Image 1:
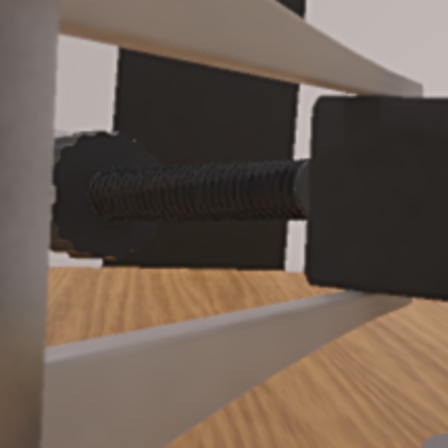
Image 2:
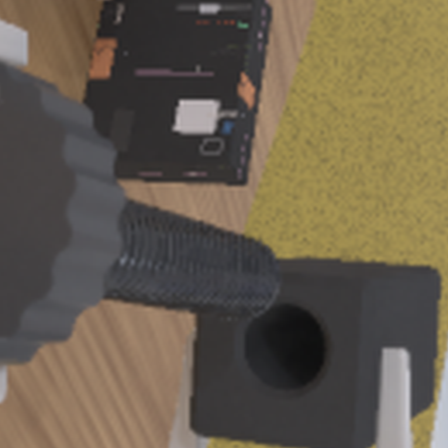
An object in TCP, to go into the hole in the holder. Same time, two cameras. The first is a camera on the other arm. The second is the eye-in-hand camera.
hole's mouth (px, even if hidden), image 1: [358, 186]
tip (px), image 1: [320, 189]
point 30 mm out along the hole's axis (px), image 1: [248, 178]
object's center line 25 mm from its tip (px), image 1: [247, 191]
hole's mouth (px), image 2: [282, 347]
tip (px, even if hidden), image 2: [243, 278]
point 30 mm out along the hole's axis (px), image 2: [230, 363]
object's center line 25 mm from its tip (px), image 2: [185, 264]
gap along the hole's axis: 20.5 mm
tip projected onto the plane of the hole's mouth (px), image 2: [277, 274]
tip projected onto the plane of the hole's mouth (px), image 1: [392, 194]
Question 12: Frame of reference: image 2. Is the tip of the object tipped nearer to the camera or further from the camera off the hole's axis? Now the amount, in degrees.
2° nearer
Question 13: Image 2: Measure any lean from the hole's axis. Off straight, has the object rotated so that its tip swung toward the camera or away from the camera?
Toward the camera
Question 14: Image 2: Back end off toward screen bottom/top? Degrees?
Toward screen top, 8°
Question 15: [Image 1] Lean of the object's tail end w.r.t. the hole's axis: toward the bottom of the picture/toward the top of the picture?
down
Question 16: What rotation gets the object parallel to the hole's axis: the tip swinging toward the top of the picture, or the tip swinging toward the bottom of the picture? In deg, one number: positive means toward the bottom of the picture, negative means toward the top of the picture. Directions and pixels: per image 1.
+4
